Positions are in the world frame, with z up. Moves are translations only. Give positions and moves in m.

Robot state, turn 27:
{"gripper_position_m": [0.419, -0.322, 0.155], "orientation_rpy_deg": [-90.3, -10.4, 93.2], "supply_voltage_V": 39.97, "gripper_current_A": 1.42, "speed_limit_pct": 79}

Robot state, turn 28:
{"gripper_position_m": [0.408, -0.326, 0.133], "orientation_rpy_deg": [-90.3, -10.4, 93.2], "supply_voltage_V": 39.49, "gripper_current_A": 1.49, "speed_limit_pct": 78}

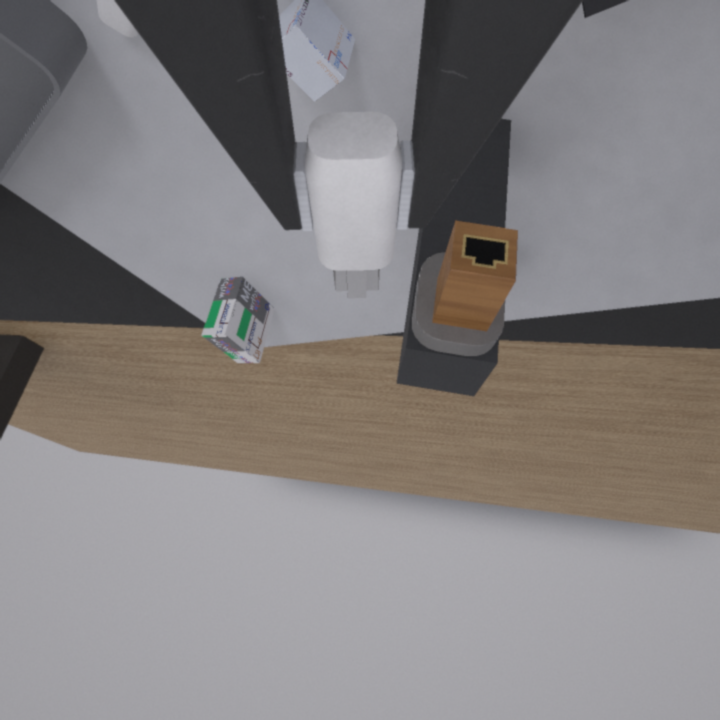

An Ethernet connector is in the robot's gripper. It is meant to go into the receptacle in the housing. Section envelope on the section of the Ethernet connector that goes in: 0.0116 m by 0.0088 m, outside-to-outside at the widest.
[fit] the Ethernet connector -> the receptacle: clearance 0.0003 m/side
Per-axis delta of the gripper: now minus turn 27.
[-0.011, -0.004, -0.022]
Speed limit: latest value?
78%
